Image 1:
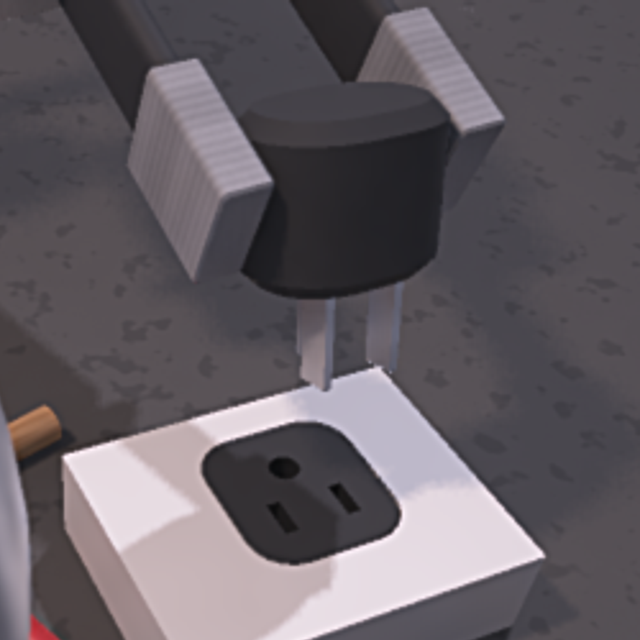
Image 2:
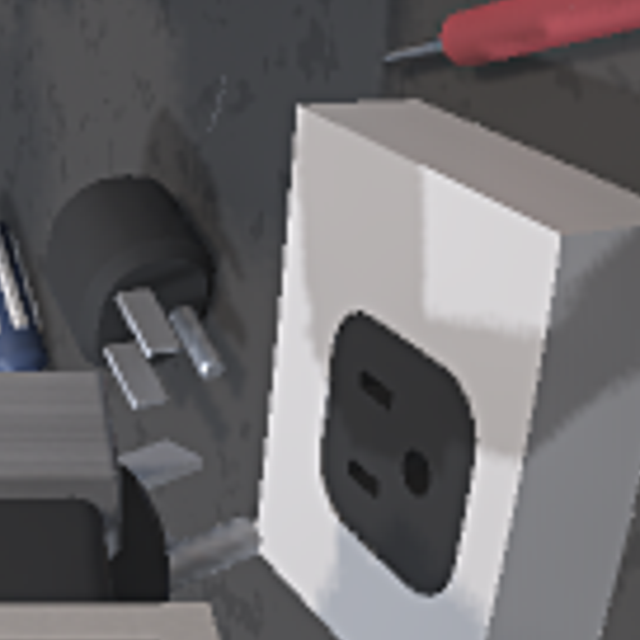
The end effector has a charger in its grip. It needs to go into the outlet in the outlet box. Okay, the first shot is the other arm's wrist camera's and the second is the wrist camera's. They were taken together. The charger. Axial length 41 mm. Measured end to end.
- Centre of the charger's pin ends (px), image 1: [330, 365]
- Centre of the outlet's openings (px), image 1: [299, 488]
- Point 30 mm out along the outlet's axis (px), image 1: [326, 356]
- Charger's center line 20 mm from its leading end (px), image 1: [335, 244]
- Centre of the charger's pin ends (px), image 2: [214, 516]
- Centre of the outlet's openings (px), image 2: [390, 452]
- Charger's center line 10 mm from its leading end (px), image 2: [148, 543]
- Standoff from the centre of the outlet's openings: 25.7 mm
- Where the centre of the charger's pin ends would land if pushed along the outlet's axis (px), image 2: [397, 481]
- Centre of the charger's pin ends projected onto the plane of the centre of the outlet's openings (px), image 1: [307, 476]
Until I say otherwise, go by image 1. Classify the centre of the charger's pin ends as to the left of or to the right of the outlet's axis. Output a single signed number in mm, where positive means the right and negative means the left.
0.9
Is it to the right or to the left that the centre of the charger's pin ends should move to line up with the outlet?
Left
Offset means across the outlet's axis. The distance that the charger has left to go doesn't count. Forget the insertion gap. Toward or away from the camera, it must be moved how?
Toward the camera
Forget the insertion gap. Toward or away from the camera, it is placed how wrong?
Too far away from the camera
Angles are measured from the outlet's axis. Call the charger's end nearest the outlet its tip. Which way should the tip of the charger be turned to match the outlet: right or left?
Left
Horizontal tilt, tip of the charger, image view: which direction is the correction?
Left
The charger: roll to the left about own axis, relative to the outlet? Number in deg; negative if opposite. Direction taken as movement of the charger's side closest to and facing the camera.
-3.5
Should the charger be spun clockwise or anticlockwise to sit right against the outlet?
clockwise
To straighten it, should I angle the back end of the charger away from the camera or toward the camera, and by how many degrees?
Toward the camera, 13.9 degrees
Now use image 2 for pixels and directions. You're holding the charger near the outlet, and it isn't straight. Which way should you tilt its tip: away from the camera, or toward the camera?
toward
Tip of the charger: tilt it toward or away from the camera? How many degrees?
Toward, 13.1°
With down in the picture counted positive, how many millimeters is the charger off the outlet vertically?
3.7 mm
